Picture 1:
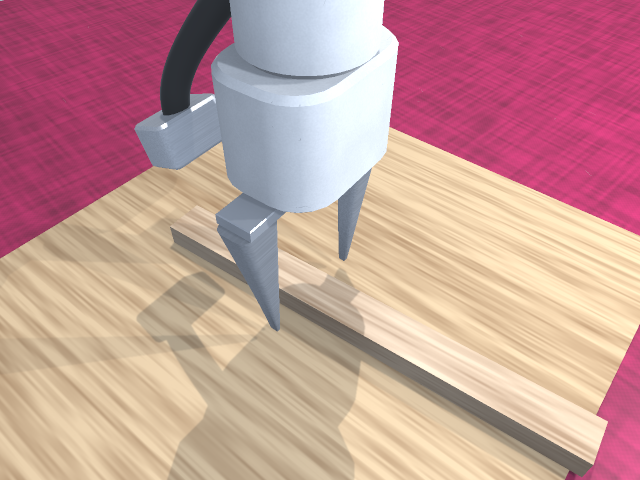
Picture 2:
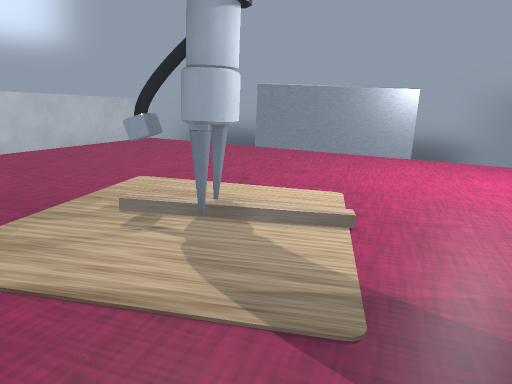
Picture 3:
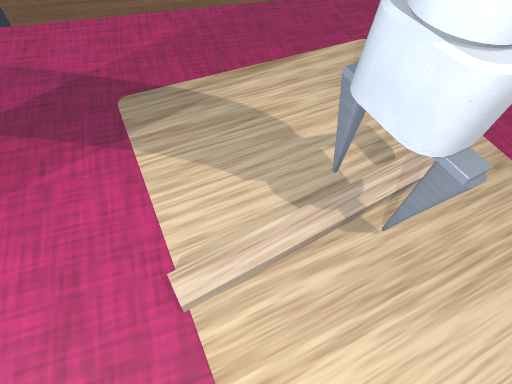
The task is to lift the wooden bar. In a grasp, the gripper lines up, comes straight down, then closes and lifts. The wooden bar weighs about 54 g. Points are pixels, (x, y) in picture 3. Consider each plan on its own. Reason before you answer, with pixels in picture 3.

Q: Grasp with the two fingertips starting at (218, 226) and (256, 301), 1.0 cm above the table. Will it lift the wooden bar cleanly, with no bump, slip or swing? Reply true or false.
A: Way in: clear.
The fingers overlap it by 0.5 cm from their tips.
Width at the pads: 2.4 cm
Once gripped, the pads press on it head-on.
Weight: about 54 g
Center of mass: (329, 213), 8.5 cm horizontally from the middle of where it's gripped
The pads can hold that.
Answer: true

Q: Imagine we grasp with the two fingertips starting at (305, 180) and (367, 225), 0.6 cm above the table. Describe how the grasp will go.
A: Way in: clear.
The fingers overlap it by 0.9 cm from their tips.
Width at the pads: 2.6 cm
Once gripped, the pads press on it about 15° from head-on.
Weight: about 54 g
Center of mass: (329, 213), 1.5 cm horizontally from the middle of where it's gripped
The pads can hold that.
Answer: It's held firmly, and lifts cleanly.
